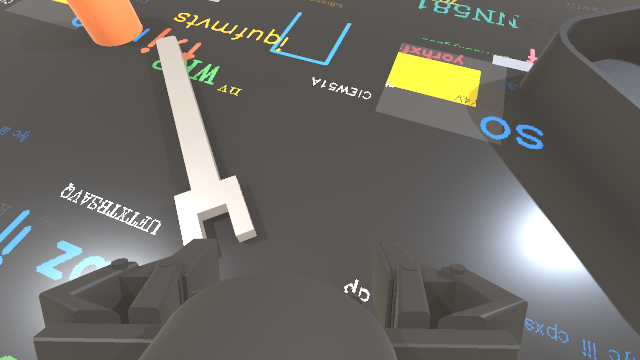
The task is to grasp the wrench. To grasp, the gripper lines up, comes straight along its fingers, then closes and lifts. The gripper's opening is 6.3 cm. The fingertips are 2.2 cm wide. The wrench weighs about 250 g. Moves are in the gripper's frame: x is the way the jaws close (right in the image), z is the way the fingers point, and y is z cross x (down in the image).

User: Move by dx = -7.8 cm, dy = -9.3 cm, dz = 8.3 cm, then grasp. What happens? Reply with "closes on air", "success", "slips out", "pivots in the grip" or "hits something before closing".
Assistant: closes on air

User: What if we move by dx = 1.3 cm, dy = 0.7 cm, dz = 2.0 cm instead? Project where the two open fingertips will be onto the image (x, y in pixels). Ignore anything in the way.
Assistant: (261, 256) and (392, 258)
